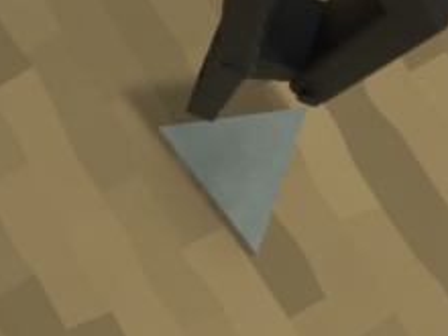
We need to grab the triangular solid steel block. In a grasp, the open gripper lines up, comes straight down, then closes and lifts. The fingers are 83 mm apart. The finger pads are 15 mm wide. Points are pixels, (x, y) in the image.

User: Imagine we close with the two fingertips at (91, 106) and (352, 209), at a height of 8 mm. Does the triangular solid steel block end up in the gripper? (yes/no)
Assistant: yes
